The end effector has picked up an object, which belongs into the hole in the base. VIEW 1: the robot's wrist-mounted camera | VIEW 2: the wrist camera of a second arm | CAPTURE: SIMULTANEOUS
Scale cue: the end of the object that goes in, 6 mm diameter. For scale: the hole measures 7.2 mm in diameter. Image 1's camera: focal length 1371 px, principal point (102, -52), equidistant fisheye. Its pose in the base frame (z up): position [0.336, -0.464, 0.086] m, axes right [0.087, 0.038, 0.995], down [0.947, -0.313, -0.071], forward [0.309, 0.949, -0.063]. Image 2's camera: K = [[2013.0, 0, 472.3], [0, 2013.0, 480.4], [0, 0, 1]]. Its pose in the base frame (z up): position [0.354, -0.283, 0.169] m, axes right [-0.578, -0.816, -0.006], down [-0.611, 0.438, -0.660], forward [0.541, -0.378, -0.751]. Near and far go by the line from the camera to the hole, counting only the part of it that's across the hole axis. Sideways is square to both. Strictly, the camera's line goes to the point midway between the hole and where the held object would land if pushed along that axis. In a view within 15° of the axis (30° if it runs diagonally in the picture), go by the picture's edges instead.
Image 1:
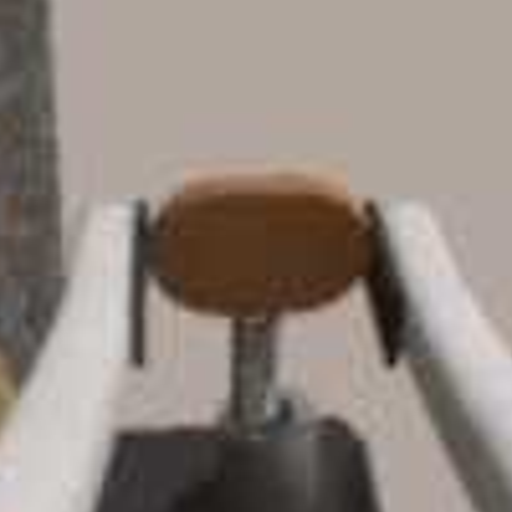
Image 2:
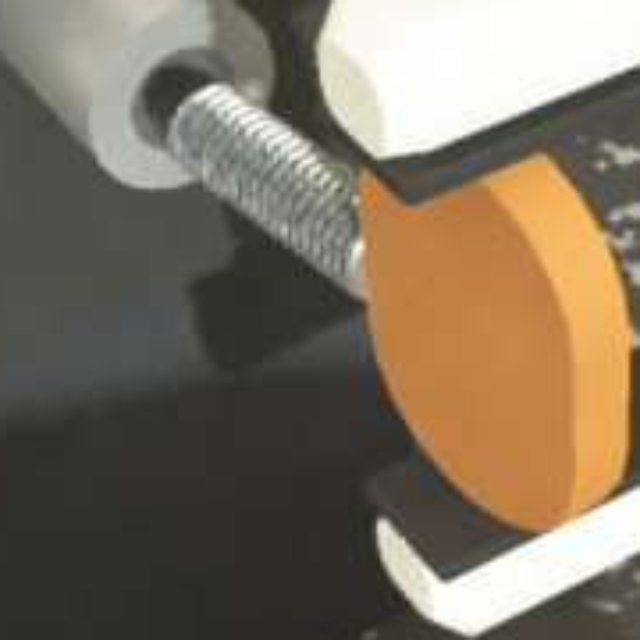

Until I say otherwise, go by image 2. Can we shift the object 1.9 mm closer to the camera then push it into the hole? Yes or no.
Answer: No. Tilt the object's tail end 7° left, pivoting on its tip. Then make that move, and slide it straight in.

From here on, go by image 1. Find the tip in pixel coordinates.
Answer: (252, 410)

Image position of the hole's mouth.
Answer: (266, 412)

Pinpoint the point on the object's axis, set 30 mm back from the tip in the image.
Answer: (259, 219)

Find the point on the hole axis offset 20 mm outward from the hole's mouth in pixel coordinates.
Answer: (261, 280)

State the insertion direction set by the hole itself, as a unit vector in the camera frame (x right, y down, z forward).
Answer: [0.09, 0.95, 0.31]

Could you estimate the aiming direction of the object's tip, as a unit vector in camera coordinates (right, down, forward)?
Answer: [0.03, 0.91, 0.42]

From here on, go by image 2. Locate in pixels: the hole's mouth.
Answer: (183, 99)

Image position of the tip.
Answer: (206, 126)

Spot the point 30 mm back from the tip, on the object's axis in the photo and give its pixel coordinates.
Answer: (538, 364)

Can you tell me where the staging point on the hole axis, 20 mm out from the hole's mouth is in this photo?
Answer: (363, 282)

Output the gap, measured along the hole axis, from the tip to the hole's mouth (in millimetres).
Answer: 1.0 mm

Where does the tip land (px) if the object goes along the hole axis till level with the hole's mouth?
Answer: (197, 117)

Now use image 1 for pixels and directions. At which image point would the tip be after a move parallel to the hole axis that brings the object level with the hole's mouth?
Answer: (252, 416)
